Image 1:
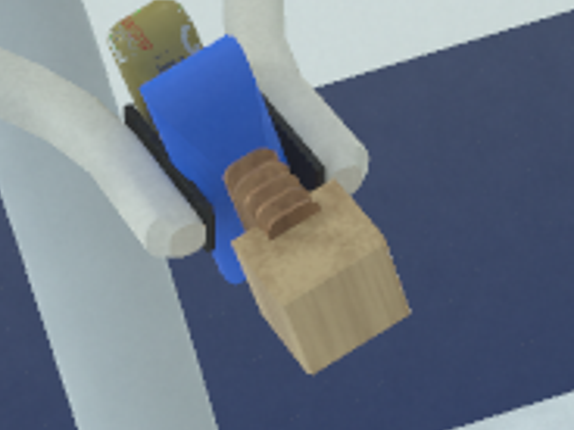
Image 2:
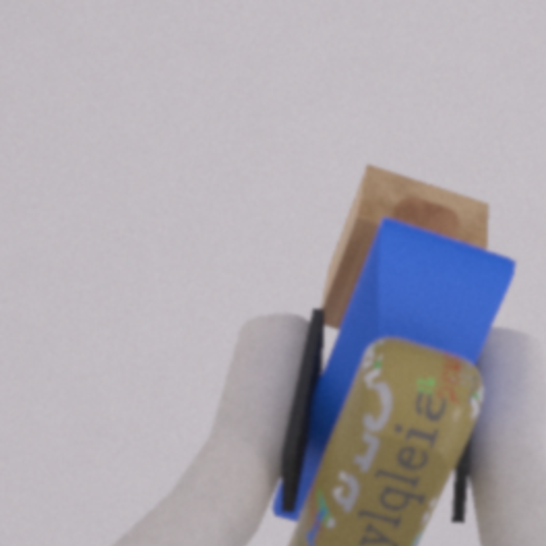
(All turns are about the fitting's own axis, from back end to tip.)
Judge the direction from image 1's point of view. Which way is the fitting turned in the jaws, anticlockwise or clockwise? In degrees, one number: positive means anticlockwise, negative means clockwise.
+16

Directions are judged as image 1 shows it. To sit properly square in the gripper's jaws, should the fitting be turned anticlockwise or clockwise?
clockwise
